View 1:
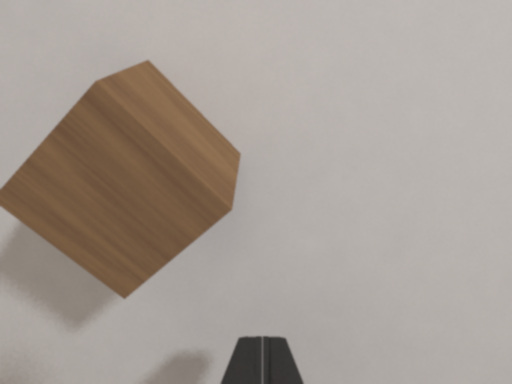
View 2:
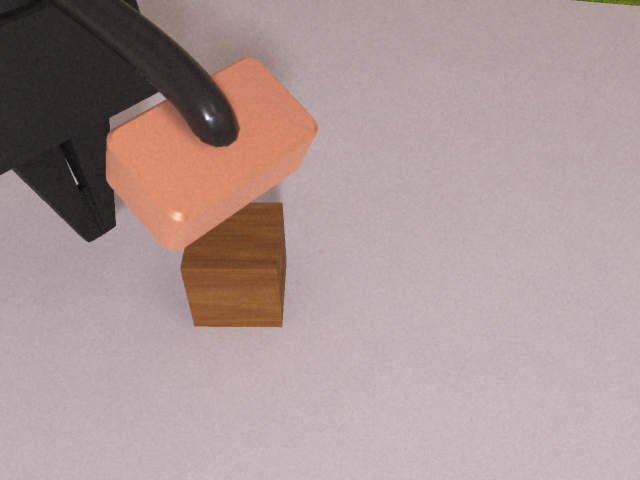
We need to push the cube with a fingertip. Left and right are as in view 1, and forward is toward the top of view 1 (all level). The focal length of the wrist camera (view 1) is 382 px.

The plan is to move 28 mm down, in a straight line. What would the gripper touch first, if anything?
Nothing

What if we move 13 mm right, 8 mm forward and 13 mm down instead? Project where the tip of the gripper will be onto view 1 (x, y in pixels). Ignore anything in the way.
(298, 297)

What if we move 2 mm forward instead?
(262, 337)

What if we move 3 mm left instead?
(253, 340)

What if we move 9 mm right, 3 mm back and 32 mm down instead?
(282, 288)

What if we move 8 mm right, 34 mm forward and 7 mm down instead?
(285, 246)
